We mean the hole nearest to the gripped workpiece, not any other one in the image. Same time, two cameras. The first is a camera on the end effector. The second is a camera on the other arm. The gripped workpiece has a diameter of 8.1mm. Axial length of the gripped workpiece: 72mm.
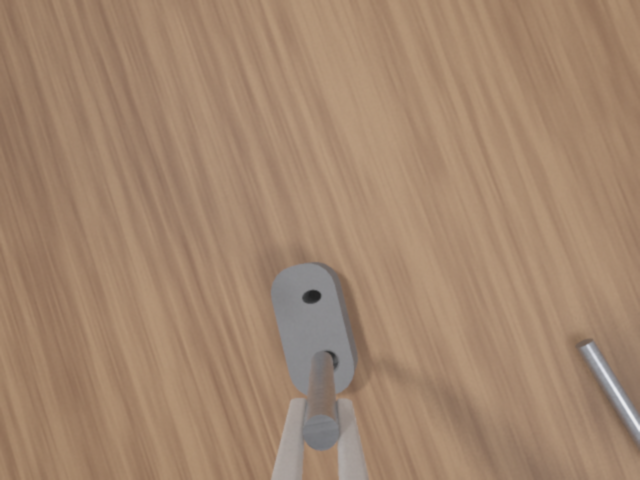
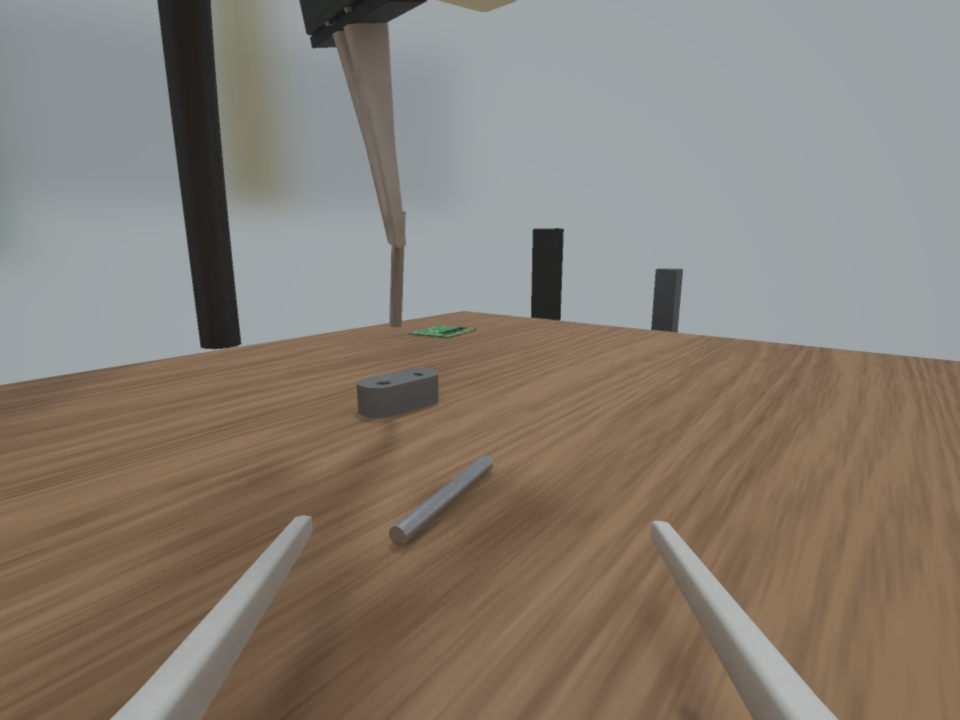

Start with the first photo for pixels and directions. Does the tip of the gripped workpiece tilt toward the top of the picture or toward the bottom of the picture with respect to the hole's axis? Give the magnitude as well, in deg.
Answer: 1 degree down
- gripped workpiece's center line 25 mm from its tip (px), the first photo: (321, 379)
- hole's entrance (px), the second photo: (383, 382)
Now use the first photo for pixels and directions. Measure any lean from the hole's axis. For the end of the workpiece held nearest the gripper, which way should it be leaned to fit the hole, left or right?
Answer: left
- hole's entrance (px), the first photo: (327, 361)
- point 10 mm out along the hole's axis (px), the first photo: (324, 367)
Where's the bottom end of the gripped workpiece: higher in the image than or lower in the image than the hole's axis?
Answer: higher
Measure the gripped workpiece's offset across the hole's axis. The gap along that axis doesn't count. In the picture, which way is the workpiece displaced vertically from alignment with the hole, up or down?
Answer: Up
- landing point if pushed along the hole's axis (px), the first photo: (334, 342)
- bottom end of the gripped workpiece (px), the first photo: (321, 362)
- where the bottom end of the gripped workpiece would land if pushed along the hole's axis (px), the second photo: (397, 381)
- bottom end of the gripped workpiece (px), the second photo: (395, 325)
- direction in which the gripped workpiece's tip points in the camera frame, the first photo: [0.01, 0.02, 1.00]
